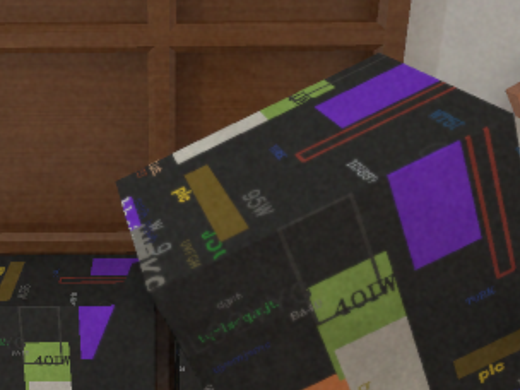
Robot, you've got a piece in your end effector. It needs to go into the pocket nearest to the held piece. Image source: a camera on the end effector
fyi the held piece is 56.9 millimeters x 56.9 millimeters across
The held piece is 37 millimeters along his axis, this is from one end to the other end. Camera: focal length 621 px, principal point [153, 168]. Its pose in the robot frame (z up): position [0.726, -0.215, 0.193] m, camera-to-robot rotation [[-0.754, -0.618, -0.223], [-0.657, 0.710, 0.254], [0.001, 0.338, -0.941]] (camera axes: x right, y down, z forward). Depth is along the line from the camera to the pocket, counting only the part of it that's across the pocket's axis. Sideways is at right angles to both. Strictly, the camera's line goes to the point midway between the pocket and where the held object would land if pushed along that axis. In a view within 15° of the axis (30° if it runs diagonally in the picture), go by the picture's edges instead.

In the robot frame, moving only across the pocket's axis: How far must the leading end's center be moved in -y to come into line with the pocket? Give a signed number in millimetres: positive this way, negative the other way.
3.3
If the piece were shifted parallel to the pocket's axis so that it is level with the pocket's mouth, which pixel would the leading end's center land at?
[249, 143]
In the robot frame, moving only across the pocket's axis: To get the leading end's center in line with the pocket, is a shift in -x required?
yes
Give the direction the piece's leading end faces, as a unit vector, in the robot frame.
[0.18, 0.06, -0.98]
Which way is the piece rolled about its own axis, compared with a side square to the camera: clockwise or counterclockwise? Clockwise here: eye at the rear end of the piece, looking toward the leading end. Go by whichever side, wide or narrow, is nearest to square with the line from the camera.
clockwise
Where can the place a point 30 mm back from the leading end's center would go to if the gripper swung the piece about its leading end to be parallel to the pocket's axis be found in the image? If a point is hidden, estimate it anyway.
[328, 304]
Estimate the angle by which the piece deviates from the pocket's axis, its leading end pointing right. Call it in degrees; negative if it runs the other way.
-6.9
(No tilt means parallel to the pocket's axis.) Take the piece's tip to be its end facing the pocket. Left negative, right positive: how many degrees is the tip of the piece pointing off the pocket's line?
-6.9°
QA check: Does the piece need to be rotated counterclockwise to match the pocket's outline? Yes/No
No
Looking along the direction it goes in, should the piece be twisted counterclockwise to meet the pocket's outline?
No.
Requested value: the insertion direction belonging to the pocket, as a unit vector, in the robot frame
[0.00, 0.00, -1.00]
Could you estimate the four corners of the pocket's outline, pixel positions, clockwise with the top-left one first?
[175, 53], [376, 51], [355, 233], [175, 234]
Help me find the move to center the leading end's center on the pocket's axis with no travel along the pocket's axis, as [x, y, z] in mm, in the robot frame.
[-5.7, -3.3, 0.0]
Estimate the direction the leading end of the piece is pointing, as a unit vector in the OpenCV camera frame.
[-0.18, -0.40, 0.90]
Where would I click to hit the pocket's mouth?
[270, 147]
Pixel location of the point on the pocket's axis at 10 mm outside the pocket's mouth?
[276, 158]
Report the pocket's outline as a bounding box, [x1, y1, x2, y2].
[175, 51, 376, 234]
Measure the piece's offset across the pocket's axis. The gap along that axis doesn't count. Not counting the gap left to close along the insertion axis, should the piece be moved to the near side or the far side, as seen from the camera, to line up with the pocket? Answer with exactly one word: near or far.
far
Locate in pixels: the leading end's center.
[290, 228]
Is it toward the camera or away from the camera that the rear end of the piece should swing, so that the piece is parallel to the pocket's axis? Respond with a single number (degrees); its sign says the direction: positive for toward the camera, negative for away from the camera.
8.9
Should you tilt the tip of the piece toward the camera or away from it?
away
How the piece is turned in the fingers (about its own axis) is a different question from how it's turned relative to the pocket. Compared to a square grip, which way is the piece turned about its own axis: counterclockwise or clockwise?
counterclockwise
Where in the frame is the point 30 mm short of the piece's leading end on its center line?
[357, 313]
